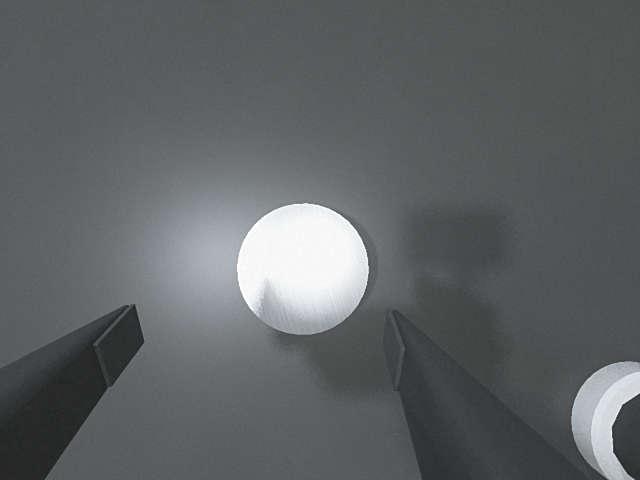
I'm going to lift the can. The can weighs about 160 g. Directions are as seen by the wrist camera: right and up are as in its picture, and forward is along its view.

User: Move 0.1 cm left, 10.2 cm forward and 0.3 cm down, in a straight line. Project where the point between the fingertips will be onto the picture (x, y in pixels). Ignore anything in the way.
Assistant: [288, 289]

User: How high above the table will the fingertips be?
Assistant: 2.5 cm

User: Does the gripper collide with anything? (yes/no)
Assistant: yes
